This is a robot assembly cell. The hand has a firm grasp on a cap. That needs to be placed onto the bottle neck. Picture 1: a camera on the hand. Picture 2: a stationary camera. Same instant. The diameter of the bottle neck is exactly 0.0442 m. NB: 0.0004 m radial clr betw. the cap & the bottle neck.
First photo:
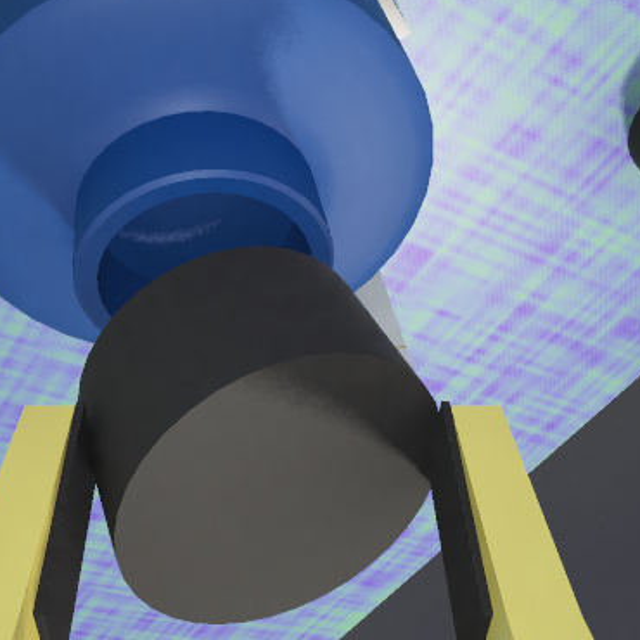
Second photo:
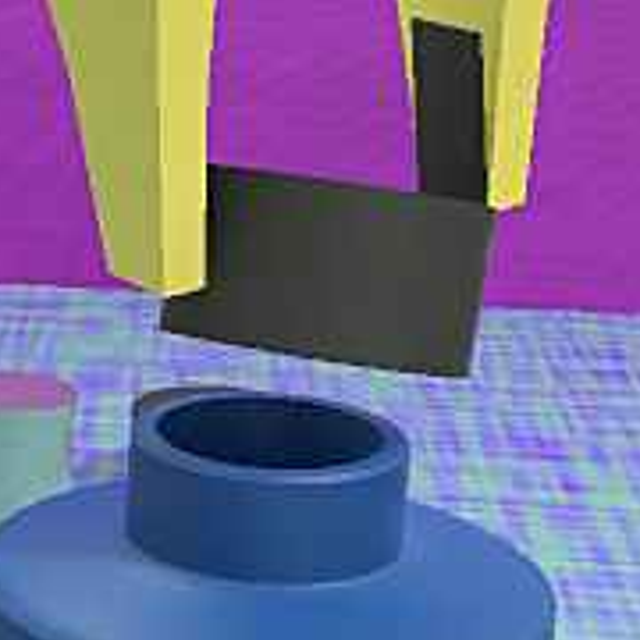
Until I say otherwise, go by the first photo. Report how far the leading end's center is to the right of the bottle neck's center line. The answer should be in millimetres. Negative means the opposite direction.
1.3

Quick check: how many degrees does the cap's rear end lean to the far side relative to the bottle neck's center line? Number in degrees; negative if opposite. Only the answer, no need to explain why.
-8

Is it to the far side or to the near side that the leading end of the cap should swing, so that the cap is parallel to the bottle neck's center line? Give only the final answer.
Near side

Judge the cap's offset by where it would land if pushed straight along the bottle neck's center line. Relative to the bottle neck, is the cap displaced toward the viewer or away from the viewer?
Away from the viewer

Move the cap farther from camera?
No

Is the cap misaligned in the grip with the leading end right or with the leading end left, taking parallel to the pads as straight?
Left

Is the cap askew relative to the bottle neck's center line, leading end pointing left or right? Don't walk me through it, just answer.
Left

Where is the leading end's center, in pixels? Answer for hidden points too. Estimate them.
(227, 373)

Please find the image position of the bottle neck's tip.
(206, 276)

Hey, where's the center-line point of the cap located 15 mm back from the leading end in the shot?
(260, 439)

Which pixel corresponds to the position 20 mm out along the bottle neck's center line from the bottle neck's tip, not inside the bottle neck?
(218, 370)

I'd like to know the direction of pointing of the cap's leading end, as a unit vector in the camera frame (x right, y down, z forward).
[-0.35, -0.43, 0.83]

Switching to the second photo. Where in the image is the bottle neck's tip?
(269, 431)

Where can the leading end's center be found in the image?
(311, 353)

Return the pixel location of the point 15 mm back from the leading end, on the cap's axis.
(327, 257)

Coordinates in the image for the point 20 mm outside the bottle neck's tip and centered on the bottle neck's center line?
(277, 310)

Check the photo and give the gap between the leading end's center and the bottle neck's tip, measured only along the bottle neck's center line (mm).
14.9

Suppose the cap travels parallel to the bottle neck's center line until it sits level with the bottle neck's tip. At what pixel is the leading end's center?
(304, 444)

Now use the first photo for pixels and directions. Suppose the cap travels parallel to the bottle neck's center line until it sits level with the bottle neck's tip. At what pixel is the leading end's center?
(218, 306)

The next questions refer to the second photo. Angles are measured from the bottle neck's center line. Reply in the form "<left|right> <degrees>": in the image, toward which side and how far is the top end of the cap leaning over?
right 6

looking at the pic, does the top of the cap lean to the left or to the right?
right
